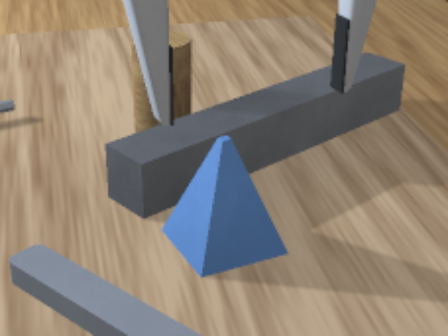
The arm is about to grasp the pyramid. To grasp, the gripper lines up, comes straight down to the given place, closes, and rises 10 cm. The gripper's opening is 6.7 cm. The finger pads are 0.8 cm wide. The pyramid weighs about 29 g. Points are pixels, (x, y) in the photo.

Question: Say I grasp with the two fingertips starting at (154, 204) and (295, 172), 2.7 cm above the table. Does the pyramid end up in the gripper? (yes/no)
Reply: yes
